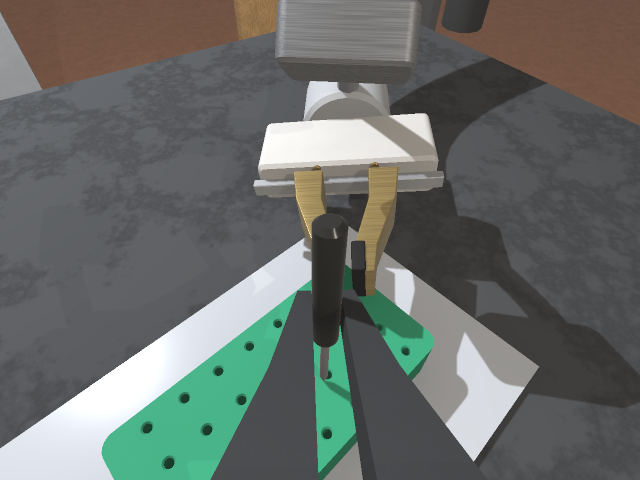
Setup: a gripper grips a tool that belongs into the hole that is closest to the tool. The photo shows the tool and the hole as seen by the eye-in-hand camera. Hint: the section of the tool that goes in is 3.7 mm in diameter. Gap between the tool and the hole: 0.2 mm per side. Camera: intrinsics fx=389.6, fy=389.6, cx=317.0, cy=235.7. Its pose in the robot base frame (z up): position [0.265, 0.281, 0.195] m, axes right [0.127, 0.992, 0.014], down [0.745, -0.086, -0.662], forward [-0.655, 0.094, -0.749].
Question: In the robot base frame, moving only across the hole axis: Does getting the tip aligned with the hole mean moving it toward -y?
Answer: No

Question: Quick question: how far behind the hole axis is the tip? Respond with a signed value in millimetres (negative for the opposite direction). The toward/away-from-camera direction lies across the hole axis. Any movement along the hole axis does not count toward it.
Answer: -3

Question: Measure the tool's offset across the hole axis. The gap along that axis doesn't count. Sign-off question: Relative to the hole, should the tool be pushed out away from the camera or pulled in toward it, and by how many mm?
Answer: Out away from the camera, 3 mm

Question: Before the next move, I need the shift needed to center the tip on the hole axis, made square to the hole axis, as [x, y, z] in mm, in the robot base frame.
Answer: [-2.8, 2.4, 0.0]

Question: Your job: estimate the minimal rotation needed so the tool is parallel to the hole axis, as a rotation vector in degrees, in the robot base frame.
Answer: [0, 3, 0]

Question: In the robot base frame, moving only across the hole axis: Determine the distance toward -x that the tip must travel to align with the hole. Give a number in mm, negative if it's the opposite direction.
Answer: 3

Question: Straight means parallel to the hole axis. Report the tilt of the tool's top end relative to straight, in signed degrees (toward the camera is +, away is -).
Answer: -3°

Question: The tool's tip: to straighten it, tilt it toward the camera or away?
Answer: Away, by 3°.
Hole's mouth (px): (327, 374)
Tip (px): (323, 380)
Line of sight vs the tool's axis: 24°
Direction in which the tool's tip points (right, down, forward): [-0.01, 0.70, 0.71]
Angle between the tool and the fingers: 64°
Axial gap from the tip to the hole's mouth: 0 mm
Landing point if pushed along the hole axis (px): (323, 380)
